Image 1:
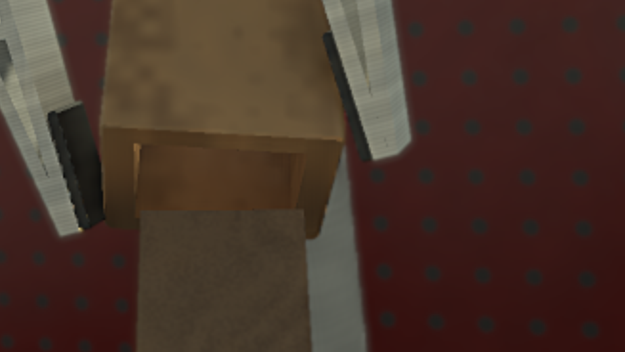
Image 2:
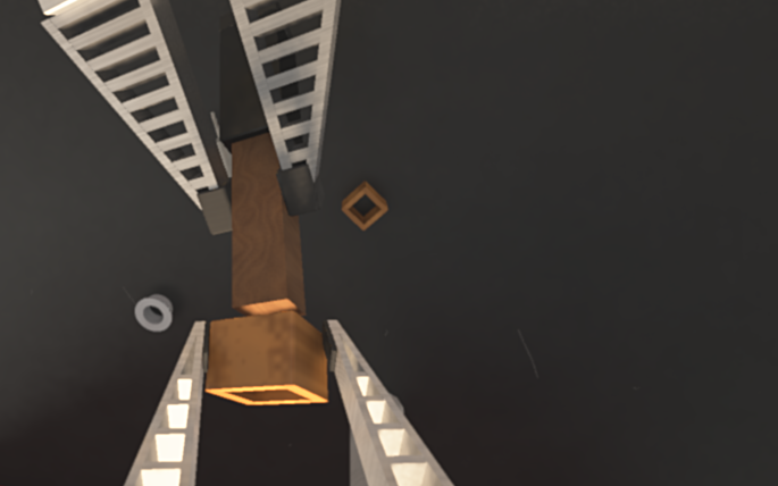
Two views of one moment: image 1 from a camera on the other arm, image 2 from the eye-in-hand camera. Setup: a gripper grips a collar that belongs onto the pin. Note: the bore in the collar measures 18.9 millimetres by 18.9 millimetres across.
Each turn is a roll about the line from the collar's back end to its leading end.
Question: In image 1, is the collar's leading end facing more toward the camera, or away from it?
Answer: Toward

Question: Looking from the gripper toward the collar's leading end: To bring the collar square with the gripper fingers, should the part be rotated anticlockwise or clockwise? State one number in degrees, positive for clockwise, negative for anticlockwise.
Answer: 29

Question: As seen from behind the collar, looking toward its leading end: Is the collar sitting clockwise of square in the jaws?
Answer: No
